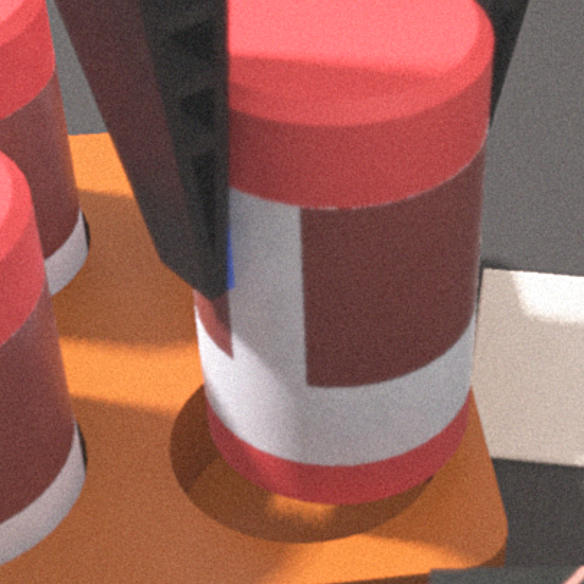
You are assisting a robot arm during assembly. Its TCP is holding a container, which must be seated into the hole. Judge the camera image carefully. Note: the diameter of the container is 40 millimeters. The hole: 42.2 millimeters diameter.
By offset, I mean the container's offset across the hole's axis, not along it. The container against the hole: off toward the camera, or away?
away

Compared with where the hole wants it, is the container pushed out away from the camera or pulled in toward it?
Pushed out

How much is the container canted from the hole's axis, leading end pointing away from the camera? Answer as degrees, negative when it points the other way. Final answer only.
0

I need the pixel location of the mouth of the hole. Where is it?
[306, 438]

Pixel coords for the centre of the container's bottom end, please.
[339, 415]

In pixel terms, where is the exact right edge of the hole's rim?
[441, 433]

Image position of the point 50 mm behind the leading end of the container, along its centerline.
[333, 148]

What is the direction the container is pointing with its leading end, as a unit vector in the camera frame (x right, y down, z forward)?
[-0.03, 0.73, 0.68]

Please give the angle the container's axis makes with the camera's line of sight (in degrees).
45°

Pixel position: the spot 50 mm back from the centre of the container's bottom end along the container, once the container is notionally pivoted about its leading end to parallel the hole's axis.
[333, 148]

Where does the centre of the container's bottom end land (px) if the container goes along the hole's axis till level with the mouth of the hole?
[339, 430]

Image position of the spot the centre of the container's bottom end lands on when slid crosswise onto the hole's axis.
[305, 423]
